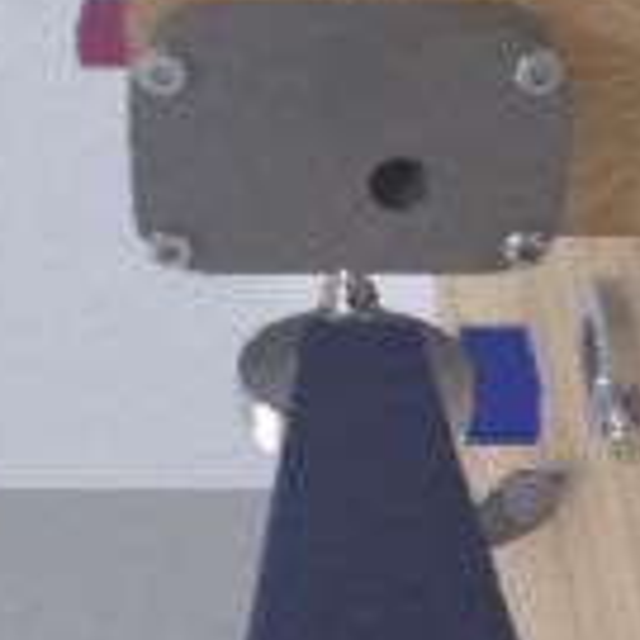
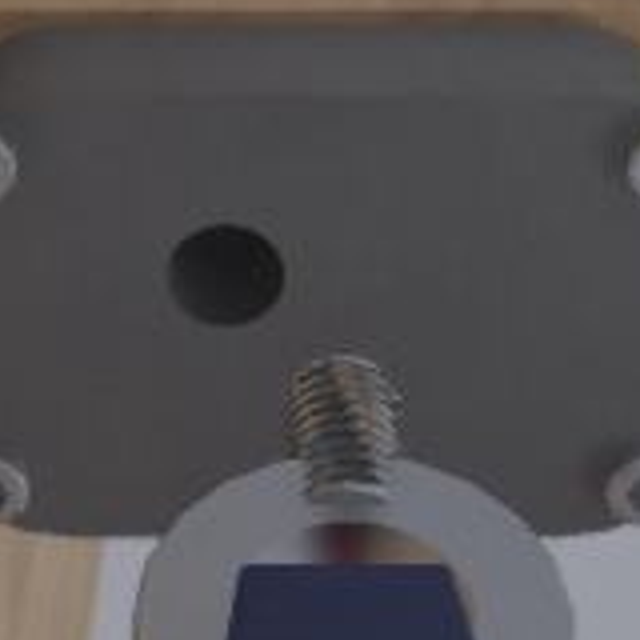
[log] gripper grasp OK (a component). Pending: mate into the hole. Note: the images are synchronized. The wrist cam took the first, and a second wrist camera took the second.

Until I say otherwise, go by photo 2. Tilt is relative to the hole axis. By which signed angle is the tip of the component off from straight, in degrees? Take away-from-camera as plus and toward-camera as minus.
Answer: -10°

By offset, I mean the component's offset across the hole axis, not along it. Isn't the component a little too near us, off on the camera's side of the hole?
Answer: Yes

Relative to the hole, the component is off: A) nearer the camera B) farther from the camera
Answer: A

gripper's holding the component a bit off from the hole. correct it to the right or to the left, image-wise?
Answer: to the left

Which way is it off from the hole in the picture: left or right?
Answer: Right
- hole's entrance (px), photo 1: (399, 184)
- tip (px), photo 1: (348, 295)
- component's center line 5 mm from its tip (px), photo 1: (349, 314)
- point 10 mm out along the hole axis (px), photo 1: (404, 224)
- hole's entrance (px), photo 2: (225, 276)
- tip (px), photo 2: (341, 395)
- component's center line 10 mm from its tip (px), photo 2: (346, 504)
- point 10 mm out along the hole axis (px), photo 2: (224, 348)
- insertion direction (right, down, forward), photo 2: [0.00, -0.35, 0.94]
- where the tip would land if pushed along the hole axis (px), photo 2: (330, 236)
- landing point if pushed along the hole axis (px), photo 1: (343, 205)
